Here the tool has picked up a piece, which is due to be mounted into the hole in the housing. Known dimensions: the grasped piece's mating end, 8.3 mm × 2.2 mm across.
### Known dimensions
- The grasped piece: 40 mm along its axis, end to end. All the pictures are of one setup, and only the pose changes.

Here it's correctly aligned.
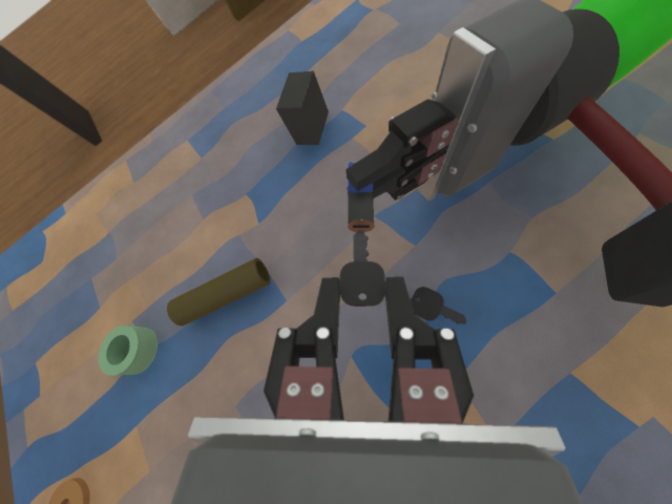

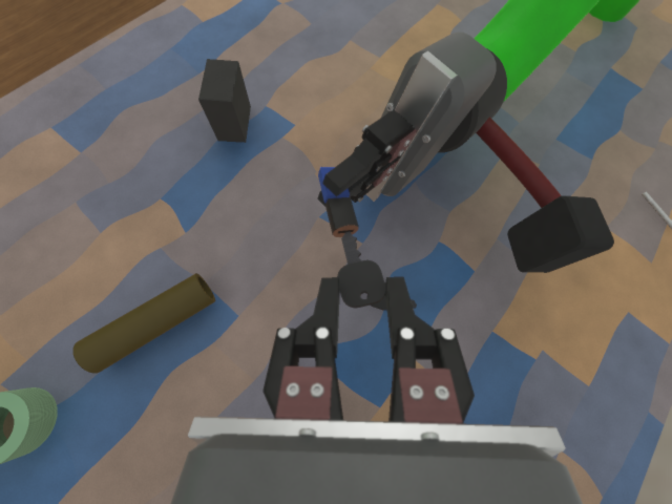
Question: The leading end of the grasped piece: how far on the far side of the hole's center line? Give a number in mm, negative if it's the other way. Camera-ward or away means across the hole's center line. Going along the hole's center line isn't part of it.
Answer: -2.1
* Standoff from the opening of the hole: 2.1 mm

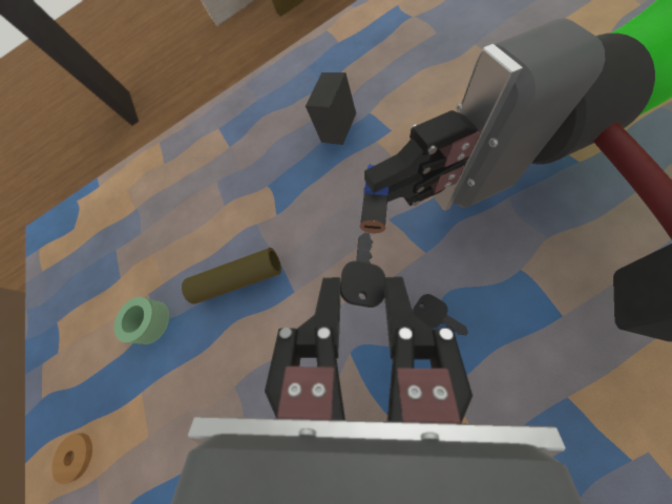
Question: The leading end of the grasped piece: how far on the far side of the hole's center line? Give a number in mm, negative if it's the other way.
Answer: -2.0
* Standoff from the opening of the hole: 5.6 mm

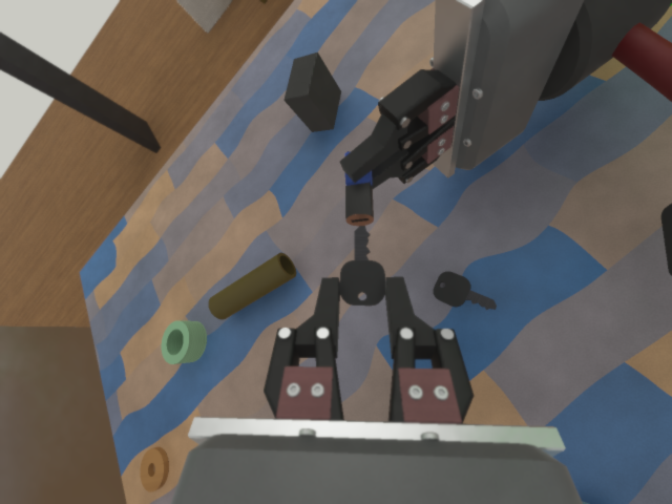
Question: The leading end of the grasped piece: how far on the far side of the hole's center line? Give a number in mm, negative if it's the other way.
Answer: +1.1
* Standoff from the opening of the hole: 2.9 mm

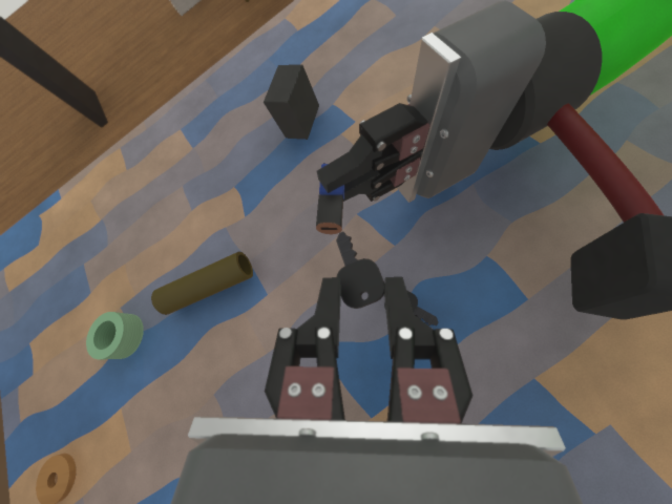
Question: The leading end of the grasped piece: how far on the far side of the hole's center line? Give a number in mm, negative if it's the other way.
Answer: -3.0
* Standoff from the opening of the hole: 3.4 mm

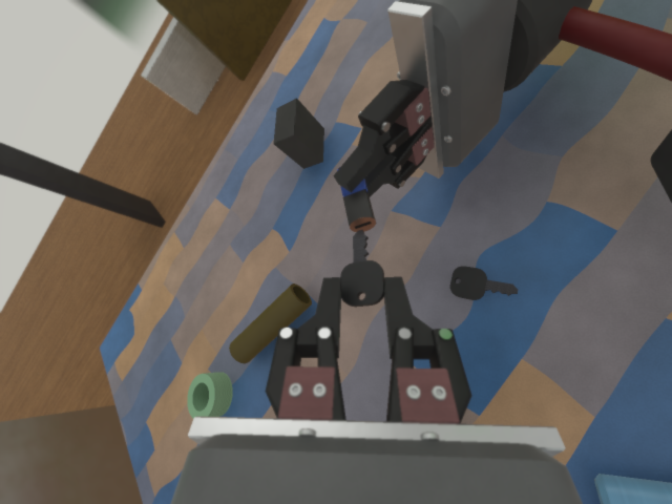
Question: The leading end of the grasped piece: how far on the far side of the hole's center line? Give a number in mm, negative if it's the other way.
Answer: +1.0
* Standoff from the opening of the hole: 2.6 mm

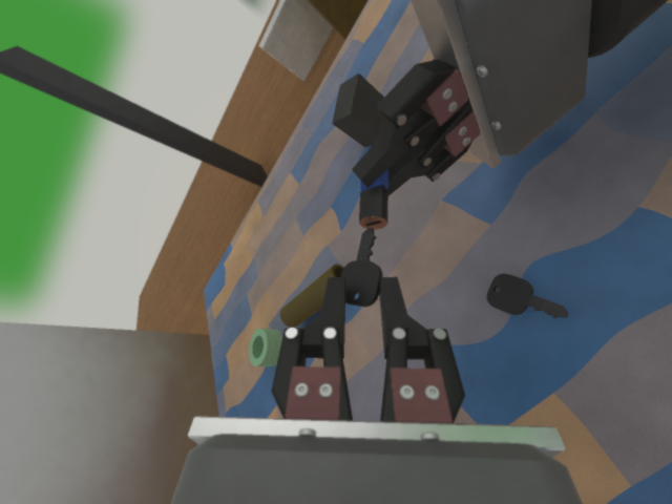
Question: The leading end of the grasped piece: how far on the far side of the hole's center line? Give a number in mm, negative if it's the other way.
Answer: +1.1
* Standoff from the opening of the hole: 2.7 mm

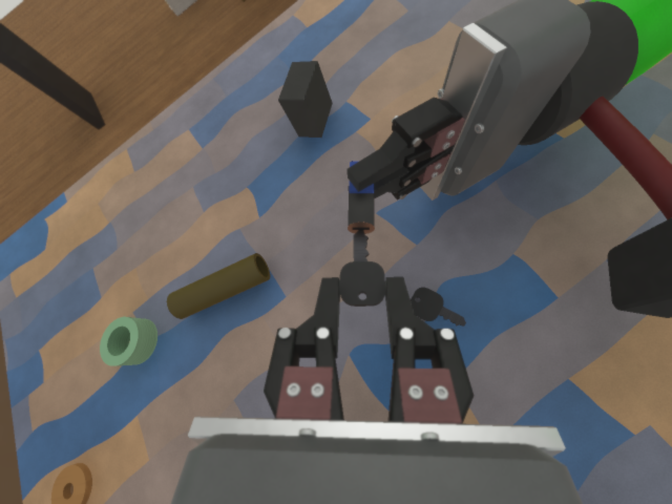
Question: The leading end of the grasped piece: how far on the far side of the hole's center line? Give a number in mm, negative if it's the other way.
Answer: +2.3
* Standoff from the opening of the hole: 0.2 mm
